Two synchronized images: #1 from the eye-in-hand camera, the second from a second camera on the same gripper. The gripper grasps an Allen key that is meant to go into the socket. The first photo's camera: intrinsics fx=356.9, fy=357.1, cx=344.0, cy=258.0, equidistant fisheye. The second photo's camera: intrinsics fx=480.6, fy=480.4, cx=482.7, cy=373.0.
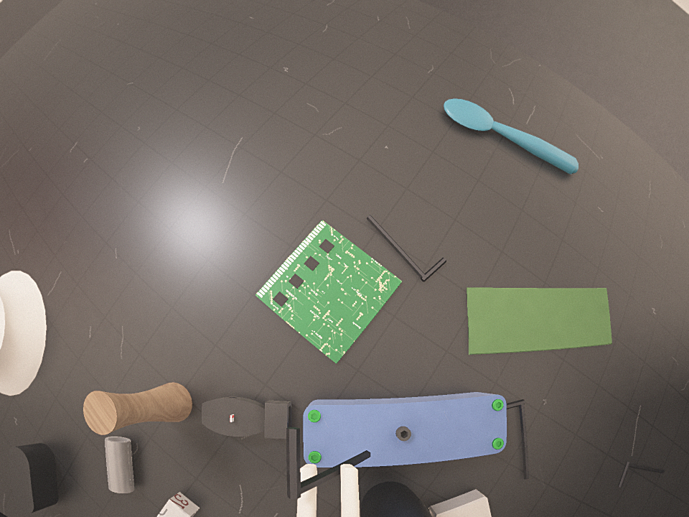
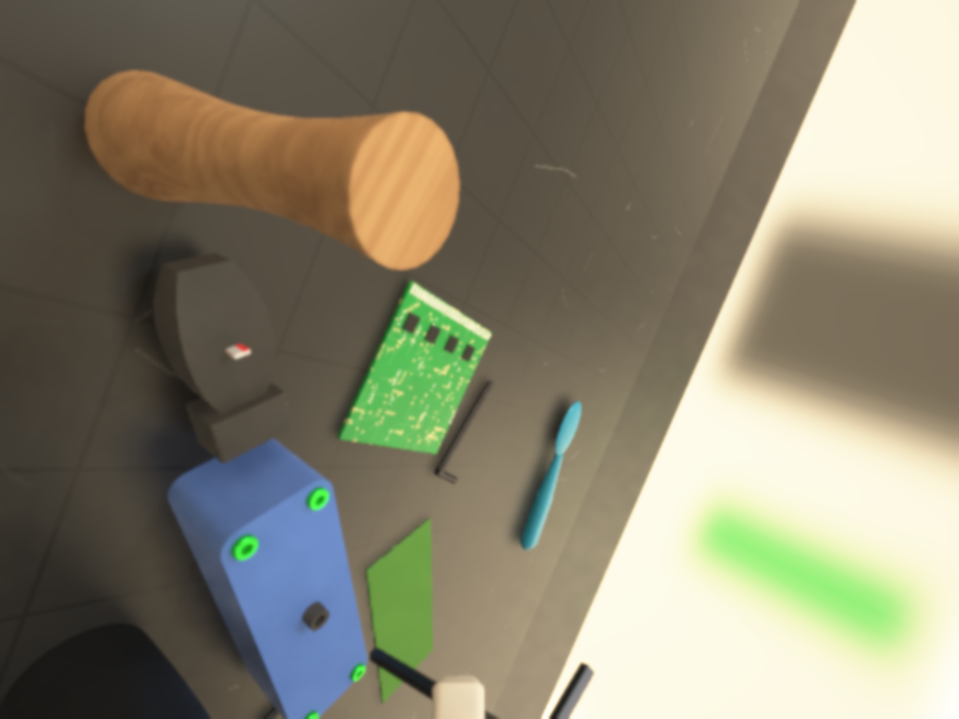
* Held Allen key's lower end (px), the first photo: x=366, y=454
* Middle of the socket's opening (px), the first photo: x=404, y=434
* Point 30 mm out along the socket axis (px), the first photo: x=418, y=447
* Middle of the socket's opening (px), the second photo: x=320, y=620
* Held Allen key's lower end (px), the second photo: x=374, y=654
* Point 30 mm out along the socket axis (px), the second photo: x=385, y=688
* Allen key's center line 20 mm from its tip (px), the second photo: x=424, y=684
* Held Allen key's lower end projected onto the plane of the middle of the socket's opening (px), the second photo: x=303, y=583
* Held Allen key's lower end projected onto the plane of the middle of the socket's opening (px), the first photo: x=361, y=439

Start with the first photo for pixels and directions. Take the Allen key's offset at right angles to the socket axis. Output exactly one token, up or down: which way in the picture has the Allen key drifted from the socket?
down

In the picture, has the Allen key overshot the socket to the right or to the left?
It has overshot to the left.

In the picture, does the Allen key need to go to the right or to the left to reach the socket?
It needs to go to the right.

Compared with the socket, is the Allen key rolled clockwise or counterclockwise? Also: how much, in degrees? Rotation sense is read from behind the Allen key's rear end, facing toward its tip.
Unclear from this view: probably between 8 deg clockwise and 23 deg counterclockwise. I'd look again from closer, or from another side.

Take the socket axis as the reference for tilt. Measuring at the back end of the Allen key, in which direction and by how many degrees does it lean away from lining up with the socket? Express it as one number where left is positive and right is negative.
+27°

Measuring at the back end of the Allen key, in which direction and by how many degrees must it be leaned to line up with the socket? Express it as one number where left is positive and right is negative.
-27°
